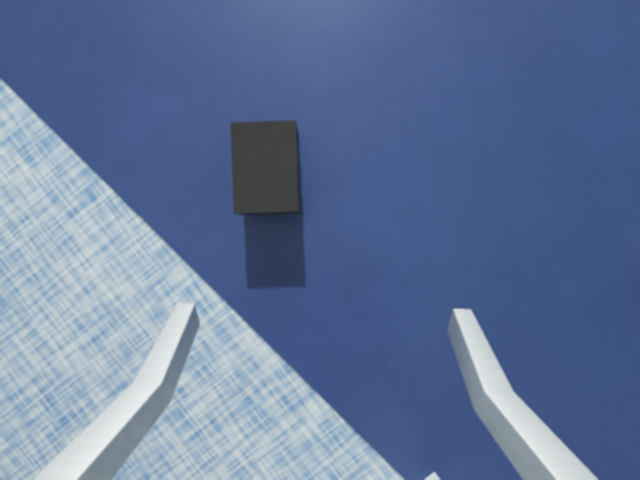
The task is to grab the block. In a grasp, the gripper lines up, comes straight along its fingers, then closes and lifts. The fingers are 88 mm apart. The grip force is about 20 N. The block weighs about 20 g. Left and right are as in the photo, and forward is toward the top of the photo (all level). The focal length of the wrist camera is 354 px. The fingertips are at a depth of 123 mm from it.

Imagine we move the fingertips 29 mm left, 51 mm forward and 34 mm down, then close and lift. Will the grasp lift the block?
Yes
